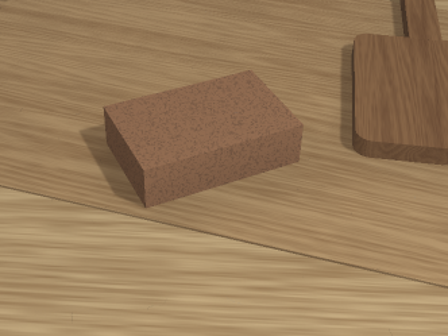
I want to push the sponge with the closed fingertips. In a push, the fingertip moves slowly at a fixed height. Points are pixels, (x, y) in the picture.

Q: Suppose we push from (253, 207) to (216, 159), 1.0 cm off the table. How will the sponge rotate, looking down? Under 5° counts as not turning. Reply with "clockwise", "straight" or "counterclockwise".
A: straight
